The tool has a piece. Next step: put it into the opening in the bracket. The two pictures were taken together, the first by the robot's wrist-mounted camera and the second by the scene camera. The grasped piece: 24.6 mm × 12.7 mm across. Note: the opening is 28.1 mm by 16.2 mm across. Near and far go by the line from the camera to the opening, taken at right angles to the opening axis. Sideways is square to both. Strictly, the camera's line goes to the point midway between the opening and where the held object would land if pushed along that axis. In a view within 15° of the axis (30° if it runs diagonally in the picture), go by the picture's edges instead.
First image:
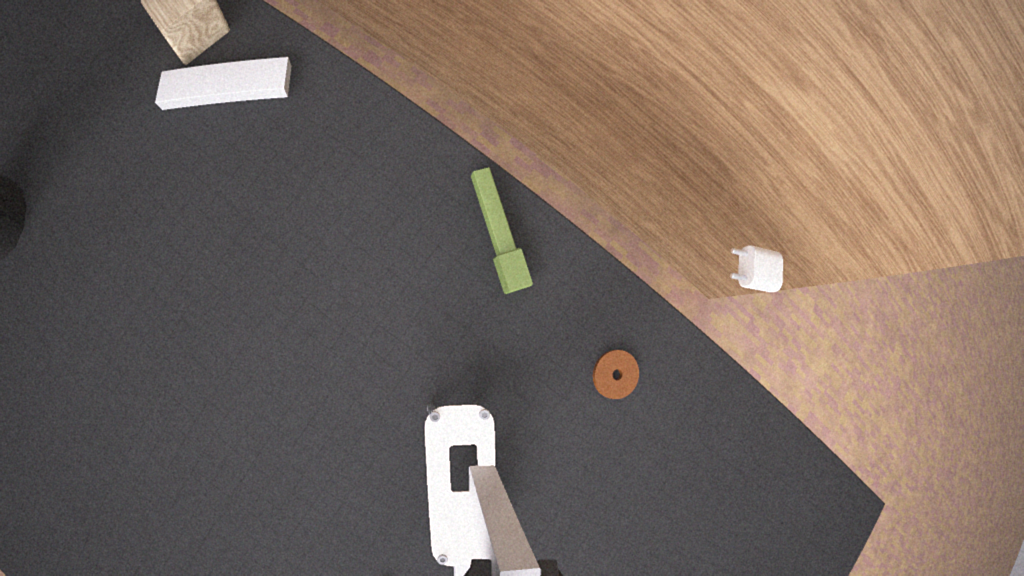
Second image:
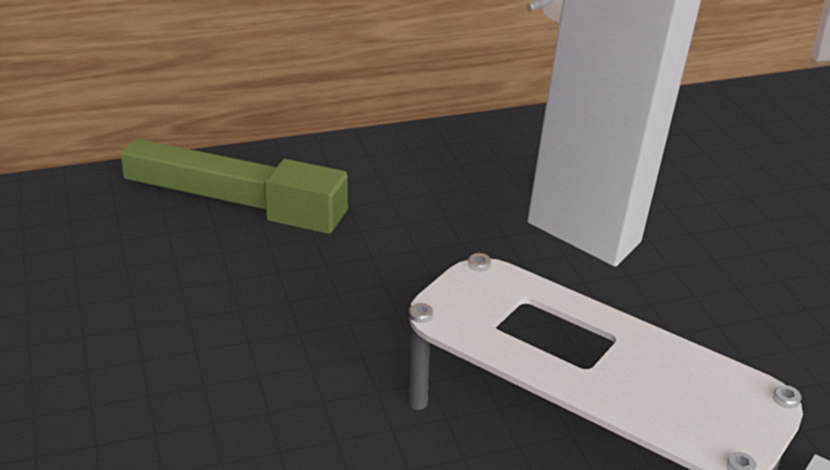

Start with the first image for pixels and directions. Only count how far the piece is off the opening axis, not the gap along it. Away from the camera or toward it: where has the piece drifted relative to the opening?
Away from it
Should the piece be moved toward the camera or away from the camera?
toward the camera
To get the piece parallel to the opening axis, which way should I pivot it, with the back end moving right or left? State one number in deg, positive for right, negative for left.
5
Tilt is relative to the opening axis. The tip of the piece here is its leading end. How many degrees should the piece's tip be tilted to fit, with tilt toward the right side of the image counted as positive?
-5°
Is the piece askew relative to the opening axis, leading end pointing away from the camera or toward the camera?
toward
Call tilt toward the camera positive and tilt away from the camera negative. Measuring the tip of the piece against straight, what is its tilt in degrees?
+3°
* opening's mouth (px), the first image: [464, 468]
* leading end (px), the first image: [482, 488]
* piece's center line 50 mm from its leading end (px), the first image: [497, 535]
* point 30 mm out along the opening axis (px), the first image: [472, 485]
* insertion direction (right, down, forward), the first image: [-0.22, 0.10, 0.97]
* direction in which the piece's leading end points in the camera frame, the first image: [-0.17, 0.02, 0.99]
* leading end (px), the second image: [584, 230]
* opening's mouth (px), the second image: [555, 332]
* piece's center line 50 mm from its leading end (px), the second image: [620, 49]
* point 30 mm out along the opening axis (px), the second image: [567, 234]
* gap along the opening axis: 29 mm
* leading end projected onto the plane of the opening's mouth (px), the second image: [571, 325]
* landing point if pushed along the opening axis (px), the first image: [472, 471]
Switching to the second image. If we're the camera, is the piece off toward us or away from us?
away from us
